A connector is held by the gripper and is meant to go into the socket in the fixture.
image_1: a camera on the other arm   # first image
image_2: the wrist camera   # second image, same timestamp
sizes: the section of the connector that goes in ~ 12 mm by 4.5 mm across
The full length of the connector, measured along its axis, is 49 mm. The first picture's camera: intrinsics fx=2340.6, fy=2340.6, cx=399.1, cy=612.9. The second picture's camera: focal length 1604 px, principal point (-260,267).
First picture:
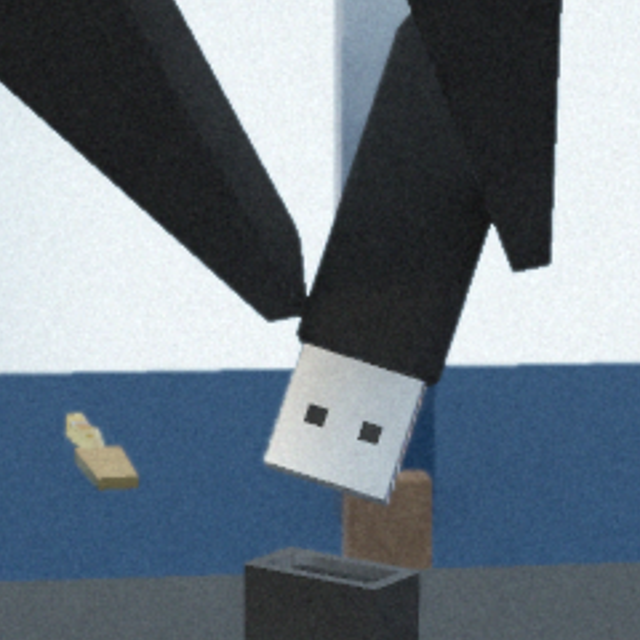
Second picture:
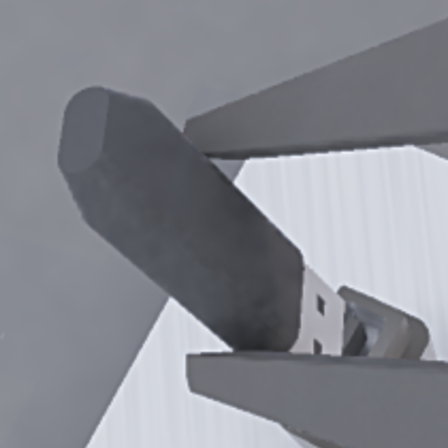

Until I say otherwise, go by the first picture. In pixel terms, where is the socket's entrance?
(331,567)
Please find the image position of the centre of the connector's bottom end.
(325,485)
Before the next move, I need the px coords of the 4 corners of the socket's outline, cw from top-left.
(262,562), (293,551), (401,572), (371,583)
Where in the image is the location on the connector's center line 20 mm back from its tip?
(392,282)
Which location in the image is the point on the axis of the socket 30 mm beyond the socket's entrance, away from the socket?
(331,246)
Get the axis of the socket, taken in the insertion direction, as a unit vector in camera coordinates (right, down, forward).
[-0.01, 0.96, 0.28]
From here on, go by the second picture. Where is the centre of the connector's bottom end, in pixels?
(322,352)
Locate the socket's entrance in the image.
(340,357)
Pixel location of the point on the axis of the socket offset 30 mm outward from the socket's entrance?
(310,305)
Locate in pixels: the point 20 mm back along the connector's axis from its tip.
(234,270)
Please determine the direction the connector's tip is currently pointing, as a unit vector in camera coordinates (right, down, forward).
[0.67, 0.45, 0.59]
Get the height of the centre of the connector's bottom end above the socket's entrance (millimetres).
7.6 mm
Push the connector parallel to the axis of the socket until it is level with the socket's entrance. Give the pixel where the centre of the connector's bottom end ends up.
(330,363)
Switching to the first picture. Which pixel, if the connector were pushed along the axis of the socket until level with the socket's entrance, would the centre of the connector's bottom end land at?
(325,563)
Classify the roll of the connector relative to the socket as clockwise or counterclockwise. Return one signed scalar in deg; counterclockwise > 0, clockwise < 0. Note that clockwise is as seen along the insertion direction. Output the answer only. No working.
29
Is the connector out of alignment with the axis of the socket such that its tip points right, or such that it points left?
Left
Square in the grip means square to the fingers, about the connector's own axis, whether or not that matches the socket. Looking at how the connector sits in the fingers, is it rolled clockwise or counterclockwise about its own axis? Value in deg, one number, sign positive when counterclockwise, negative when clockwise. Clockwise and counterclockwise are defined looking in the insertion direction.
10
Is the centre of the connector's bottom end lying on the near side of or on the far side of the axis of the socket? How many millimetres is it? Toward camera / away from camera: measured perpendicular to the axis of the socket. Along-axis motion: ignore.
Far side, 1.2 mm
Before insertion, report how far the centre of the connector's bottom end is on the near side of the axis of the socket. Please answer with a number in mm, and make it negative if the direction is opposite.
-1.2
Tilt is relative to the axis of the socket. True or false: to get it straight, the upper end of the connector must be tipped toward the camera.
True
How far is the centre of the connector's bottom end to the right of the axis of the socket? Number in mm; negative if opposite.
-0.6
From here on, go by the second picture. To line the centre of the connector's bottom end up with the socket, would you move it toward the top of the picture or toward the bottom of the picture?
Up
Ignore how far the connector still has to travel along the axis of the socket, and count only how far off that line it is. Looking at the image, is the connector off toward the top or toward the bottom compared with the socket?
It's off toward the bottom of the image.
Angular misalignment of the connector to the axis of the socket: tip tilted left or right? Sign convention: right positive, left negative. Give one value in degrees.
18
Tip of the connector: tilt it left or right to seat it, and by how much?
Left by 18°
